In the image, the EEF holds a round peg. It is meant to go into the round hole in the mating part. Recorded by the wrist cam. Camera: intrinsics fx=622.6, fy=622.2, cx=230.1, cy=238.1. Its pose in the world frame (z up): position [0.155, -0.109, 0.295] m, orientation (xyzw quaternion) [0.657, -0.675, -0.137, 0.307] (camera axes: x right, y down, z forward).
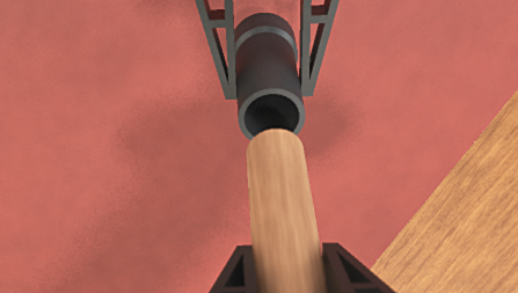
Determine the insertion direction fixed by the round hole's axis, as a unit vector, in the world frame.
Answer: [0.13, -0.21, -0.97]
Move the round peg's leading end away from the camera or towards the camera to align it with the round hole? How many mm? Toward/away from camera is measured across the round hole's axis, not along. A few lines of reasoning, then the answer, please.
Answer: Tip at (274, 149), round hole at (271, 118)
Gap along the axis ≈ 18.1 mm
Pushed straight in, it lands at (270, 118)
Its miss has a component of 0.2 px towards the camera
Scale that way ≈ 2.47 px/mm
Offset = 0.2 / 2.47 = 0.1 mm
Answer: Away, 0.1 mm
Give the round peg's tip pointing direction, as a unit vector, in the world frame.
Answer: [0.13, -0.21, -0.97]
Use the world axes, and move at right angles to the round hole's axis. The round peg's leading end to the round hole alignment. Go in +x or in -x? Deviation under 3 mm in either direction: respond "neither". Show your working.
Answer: Move right ≈ 0.3 mm, along [0.19, -0.95, 0.23]
Move away from the camera ≈ 0.1 mm, along [-0.97, -0.22, -0.08]
x: 0.3 × 0.19 + 0.1 × -0.97 = 0.0 mm
Answer: neither
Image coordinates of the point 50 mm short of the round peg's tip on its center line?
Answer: (287, 260)
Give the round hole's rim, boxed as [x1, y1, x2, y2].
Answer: [244, 93, 299, 141]
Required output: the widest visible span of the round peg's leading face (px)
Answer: 44 px
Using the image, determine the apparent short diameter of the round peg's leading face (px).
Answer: 36 px
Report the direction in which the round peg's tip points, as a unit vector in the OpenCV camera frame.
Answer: [-0.02, -0.69, 0.72]
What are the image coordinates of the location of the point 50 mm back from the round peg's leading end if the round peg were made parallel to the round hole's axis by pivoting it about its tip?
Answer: (287, 260)
